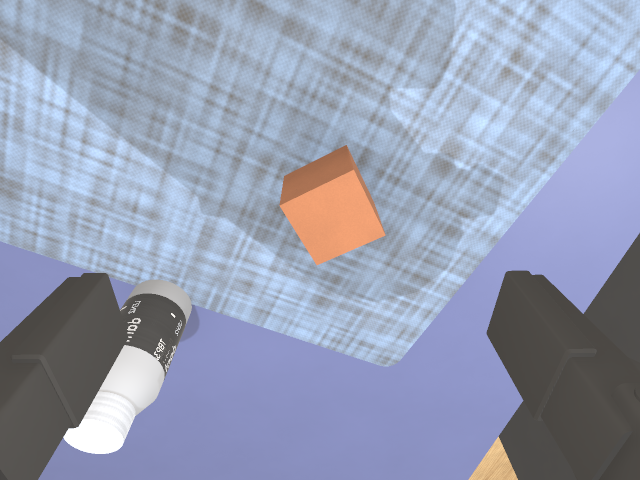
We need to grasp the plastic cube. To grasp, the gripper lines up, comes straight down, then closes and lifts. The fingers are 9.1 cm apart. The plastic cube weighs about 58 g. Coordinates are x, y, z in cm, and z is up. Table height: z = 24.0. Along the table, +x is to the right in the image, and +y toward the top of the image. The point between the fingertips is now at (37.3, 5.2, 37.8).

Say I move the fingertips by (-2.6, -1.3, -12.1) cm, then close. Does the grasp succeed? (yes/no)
no
